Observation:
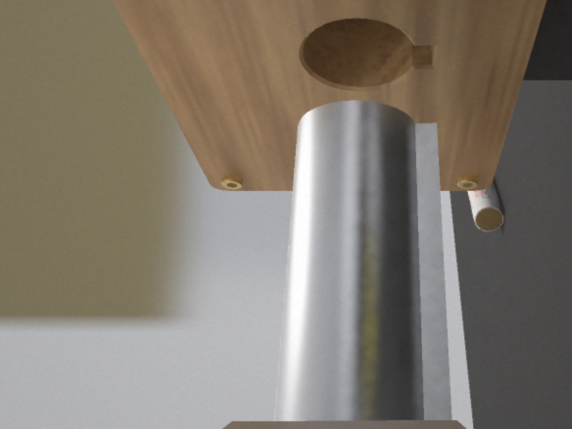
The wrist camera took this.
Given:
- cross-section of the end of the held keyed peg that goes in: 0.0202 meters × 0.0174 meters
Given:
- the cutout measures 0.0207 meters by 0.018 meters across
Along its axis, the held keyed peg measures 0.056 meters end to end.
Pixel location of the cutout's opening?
(358, 57)

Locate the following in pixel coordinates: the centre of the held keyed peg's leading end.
(357, 131)

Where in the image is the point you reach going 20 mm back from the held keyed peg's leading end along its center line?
(354, 266)

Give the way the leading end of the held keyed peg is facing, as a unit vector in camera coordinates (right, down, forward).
[-0.01, -0.85, 0.53]

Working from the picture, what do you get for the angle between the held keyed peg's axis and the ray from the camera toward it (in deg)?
62

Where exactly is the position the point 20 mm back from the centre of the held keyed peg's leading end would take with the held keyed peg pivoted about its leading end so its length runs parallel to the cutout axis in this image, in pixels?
(353, 264)

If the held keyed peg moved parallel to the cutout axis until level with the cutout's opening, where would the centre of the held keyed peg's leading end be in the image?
(360, 57)

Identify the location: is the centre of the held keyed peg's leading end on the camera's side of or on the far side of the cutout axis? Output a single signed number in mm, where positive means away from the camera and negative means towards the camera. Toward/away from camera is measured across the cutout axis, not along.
0.0

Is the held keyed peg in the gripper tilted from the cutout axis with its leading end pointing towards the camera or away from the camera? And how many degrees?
3° towards
